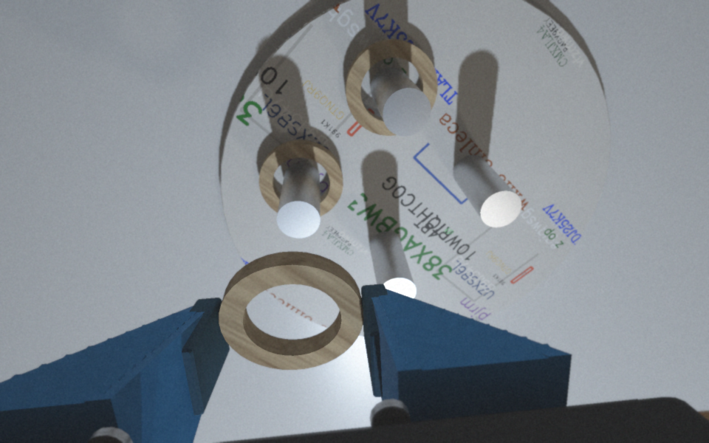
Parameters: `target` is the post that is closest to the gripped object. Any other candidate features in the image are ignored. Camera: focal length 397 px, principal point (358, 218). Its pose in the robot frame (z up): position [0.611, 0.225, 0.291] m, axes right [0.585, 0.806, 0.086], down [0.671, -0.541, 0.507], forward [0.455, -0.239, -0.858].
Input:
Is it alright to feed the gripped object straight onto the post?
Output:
Yes. It's lined up and straight, so guide it straight on.
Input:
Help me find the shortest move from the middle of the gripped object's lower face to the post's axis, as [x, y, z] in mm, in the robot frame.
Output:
[0.3, -1.2, 0.0]
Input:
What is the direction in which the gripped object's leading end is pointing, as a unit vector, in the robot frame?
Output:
[-0.01, -0.01, -1.00]
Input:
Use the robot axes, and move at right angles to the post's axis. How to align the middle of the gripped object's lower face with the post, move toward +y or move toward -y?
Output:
-y
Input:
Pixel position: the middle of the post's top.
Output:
(298, 220)
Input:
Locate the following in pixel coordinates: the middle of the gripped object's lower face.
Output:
(293, 306)
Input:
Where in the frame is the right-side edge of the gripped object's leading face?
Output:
(360, 309)
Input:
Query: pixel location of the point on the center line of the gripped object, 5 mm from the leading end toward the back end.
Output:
(292, 320)
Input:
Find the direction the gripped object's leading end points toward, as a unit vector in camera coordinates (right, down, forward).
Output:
[-0.10, -0.51, 0.86]
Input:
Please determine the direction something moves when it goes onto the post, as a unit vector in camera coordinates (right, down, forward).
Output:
[-0.09, -0.51, 0.86]
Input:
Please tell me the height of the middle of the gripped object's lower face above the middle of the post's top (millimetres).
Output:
44
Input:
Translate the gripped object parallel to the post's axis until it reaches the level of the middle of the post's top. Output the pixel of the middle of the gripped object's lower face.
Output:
(300, 217)
